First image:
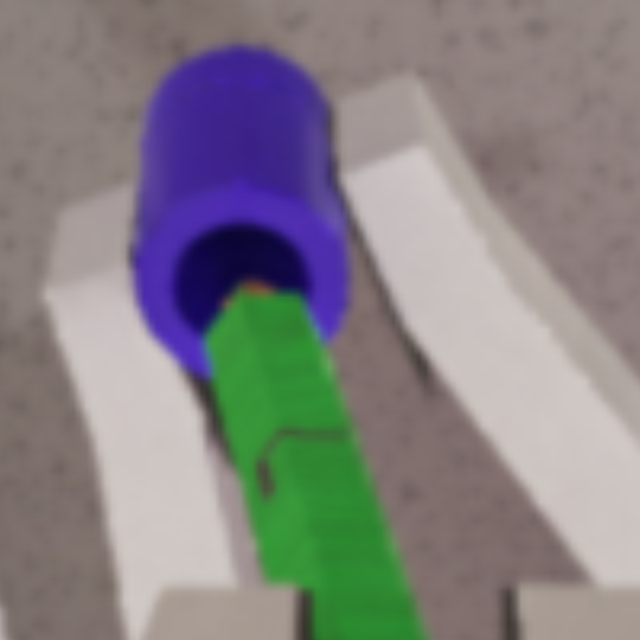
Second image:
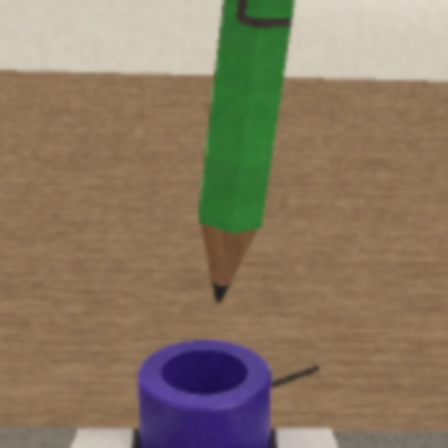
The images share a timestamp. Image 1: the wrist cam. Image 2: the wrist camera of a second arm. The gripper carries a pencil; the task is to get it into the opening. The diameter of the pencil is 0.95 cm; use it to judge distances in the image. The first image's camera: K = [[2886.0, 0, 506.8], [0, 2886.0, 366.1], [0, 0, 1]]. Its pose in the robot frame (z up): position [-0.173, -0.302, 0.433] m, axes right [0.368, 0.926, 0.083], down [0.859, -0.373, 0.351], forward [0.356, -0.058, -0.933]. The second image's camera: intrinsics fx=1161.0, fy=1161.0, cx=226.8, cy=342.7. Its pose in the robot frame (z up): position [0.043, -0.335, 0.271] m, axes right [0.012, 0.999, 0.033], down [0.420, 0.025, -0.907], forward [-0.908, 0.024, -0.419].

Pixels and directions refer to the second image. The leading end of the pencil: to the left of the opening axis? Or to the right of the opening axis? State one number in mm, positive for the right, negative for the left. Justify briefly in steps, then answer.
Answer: Leading end at (218,300), opening at (204,371)
Gap along the axis ≈ 9.2 mm
Pushed straight in, it lands at (218,358)
Its miss has a component of 14.1 px to the right
Scale that way ≈ 7.19 px/mm
Offset = 14.1 / 7.19 = 2.0 mm
=> 2.0
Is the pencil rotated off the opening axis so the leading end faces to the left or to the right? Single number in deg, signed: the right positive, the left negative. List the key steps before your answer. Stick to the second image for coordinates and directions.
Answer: Leading end at (218,300)
30 mm back along its center line: (247,86)
If it were straight, that would be at (219,85)
The difference has a component of 27.8 px to the right
At about 8.07 px/mm, that's 27.8 / 8.07 = 3.4 mm
Its tail end leans asin(3.4 / 30) = 7° that way, so its leading end points to the left
=> -7
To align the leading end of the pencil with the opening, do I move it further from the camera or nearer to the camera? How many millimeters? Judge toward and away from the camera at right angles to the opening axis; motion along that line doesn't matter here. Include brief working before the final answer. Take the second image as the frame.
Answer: The second image: leading end at (218,300), opening at (204,371)
The first image: leading end at (247,286), opening at (241,286)
Let g be the gap along the axis, d the offset away from the second image's camera, and s the offset to the right in the second image
s ≈ 2.0 mm
In the second image it looks 9.7 mm out along the axis: 0.86 g + 0.52 d = 9.7
In the first image it looks 0.1 mm out along the axis: 0.41 g - 0.84 d - 0.36 s = 0.1
Solving: g = 9.2 mm, d = 3.5 mm
=> Nearer, 3.5 mm
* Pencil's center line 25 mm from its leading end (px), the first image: (284,408)
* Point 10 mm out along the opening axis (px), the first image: (242,336)
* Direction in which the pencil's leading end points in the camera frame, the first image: [-0.19, -0.38, 0.90]
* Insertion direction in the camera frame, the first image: [-0.09, -0.43, 0.90]
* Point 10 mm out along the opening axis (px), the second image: (204,307)
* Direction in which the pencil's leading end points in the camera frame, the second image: [-0.12, 0.87, 0.48]
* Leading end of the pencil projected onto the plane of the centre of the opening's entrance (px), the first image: (246,242)
